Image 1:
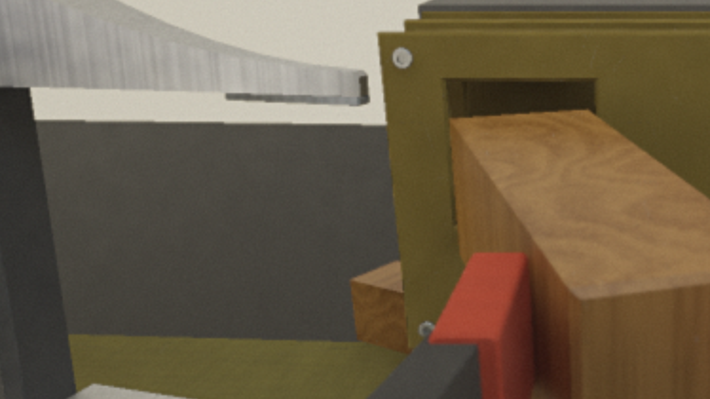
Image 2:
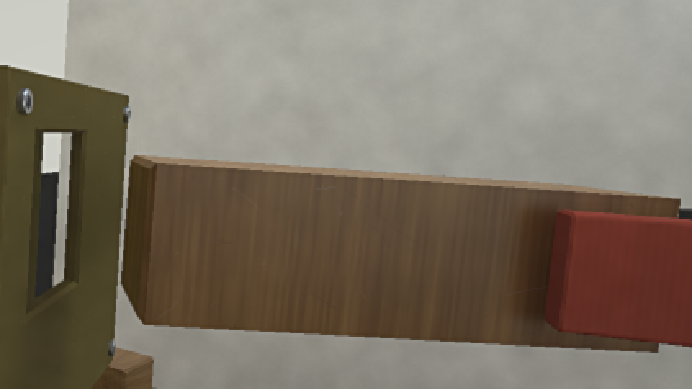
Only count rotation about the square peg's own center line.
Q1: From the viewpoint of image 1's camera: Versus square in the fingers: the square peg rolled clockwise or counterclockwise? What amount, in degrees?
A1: 0°

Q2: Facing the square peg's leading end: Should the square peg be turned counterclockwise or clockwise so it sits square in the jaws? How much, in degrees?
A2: 0°
